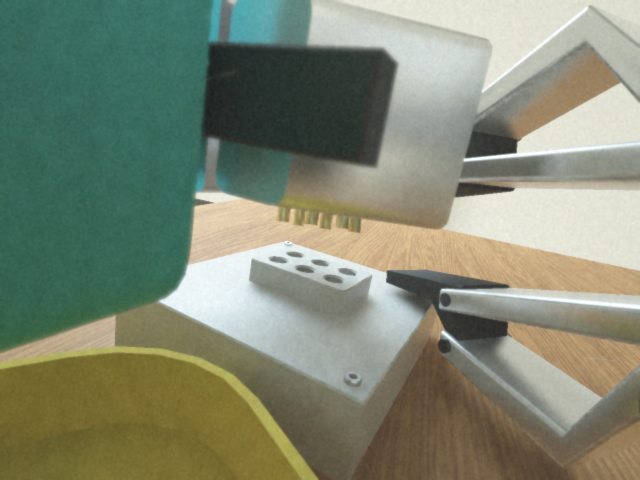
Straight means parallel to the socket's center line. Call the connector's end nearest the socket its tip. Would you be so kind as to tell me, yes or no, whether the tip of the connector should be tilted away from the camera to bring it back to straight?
Yes
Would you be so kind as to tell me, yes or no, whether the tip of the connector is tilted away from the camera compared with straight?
No
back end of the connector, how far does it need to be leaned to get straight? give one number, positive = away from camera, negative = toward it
-16°
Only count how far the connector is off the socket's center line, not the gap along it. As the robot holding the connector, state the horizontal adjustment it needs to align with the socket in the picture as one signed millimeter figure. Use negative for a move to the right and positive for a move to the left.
-0.7 mm
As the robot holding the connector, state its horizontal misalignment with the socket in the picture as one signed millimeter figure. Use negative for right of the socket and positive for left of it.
+0.7 mm
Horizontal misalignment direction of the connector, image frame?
left
